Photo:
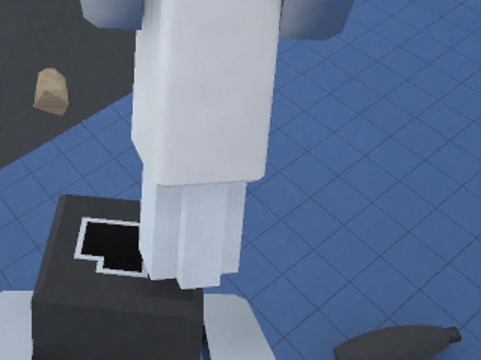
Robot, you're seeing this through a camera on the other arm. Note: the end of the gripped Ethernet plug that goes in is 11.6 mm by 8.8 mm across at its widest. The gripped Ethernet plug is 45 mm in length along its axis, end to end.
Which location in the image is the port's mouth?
[125, 241]

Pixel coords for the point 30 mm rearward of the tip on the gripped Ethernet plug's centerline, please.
[202, 47]

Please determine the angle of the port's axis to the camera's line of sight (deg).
49°

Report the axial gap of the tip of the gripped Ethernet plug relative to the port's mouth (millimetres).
2.1 mm

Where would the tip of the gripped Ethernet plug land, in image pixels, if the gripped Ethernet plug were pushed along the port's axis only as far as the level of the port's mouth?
[186, 273]

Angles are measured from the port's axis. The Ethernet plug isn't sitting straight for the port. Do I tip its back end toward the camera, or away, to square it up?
Toward

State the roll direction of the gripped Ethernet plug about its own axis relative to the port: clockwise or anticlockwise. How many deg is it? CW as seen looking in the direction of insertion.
Anticlockwise, 17°

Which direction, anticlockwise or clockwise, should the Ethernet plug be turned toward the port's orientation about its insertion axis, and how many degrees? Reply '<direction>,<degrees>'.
clockwise,17

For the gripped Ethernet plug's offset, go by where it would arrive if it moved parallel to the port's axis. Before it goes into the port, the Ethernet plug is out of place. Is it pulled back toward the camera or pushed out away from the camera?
Pulled back

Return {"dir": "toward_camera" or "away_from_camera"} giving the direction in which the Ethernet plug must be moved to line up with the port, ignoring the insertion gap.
{"dir": "away_from_camera"}
